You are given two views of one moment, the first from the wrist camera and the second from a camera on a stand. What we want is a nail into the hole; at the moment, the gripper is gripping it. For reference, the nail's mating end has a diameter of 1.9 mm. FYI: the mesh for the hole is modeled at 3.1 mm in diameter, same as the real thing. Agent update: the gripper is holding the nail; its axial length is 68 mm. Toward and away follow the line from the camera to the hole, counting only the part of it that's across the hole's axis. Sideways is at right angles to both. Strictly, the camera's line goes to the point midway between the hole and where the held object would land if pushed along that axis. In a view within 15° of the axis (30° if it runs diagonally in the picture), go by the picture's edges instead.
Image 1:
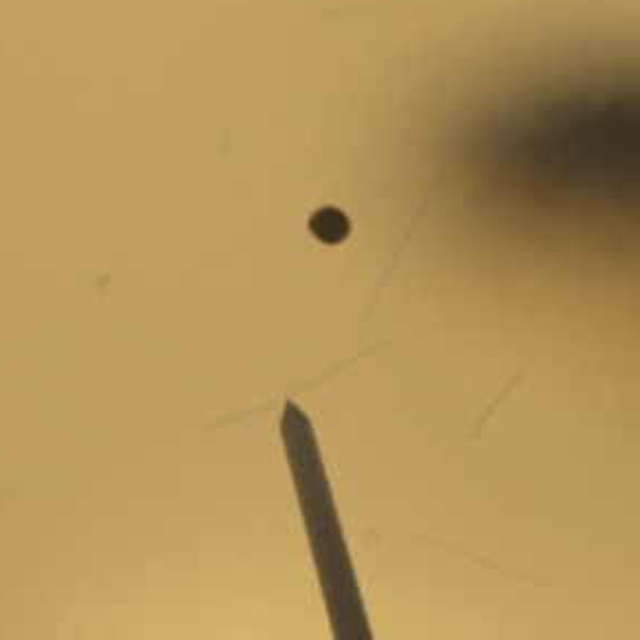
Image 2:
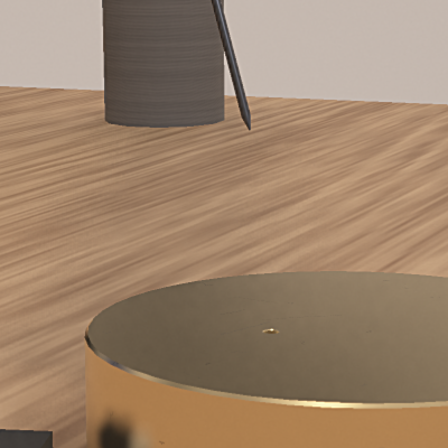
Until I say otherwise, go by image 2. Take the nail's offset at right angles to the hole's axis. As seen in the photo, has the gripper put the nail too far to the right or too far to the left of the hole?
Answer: It has put it too far to the left.

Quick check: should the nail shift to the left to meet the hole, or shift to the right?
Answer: It should shift to the right.

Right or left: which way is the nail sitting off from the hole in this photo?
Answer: left

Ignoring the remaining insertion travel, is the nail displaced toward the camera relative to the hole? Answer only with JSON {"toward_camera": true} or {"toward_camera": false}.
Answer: {"toward_camera": false}

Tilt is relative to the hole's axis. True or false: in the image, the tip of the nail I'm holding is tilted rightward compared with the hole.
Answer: True

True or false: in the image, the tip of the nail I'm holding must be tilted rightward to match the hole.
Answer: False

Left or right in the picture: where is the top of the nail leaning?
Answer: Left

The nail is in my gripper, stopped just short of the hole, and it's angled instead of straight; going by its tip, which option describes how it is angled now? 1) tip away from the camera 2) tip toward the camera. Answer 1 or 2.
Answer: 2
